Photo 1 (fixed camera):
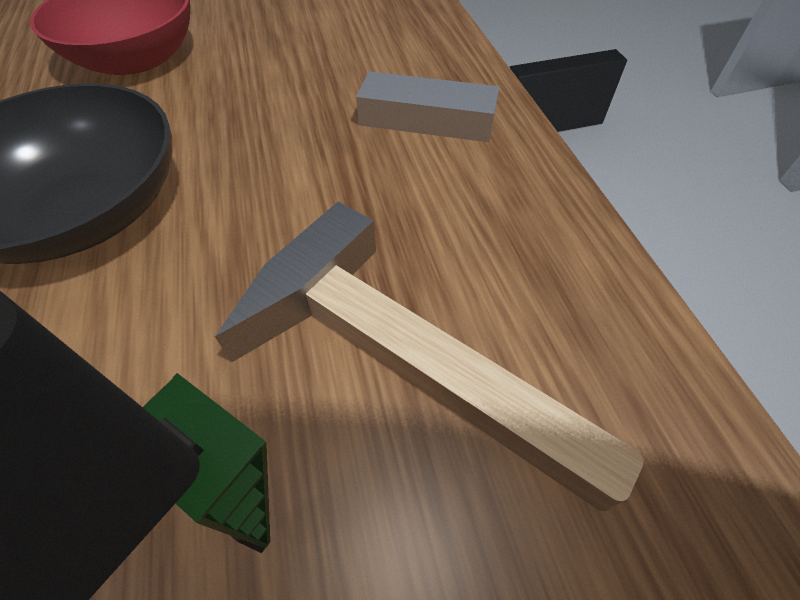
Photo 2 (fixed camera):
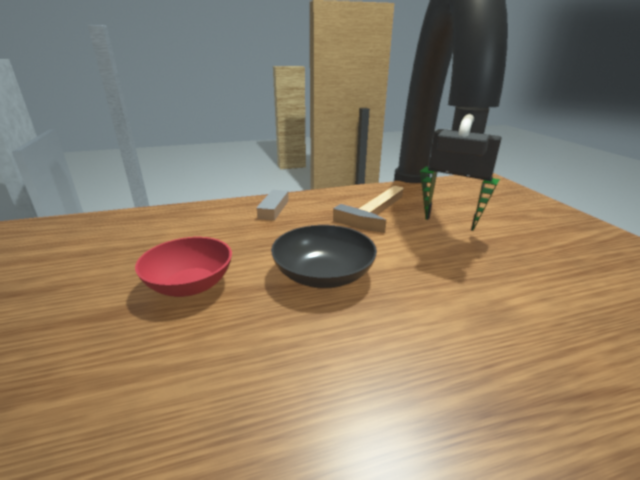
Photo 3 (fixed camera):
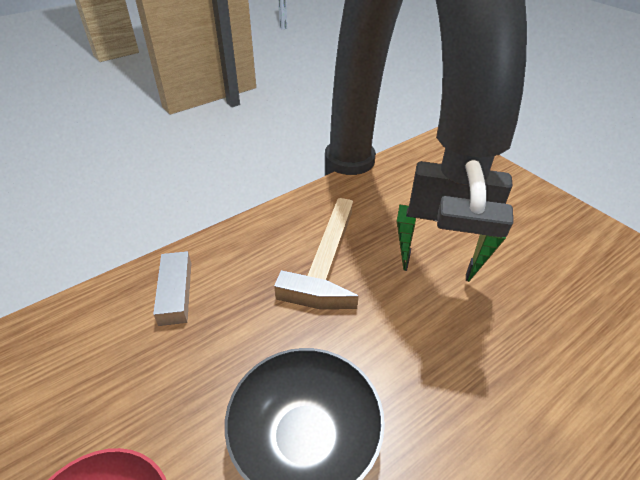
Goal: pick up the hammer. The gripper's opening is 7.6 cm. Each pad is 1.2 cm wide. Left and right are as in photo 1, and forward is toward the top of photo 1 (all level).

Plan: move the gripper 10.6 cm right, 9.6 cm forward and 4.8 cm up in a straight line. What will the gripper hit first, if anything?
Nothing
